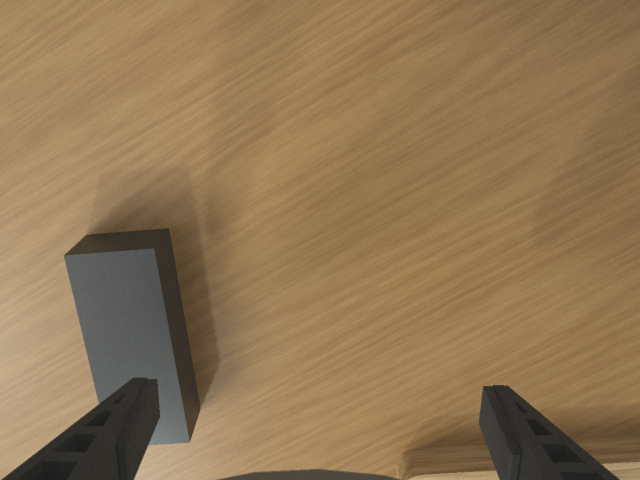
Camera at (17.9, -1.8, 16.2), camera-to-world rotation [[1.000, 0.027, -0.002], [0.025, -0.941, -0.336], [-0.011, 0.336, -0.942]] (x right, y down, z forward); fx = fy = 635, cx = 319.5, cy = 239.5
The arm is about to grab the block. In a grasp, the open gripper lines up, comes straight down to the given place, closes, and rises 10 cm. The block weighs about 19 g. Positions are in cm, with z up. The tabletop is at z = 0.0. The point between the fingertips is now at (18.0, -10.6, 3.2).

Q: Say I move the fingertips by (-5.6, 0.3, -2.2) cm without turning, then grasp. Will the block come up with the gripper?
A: Yes.
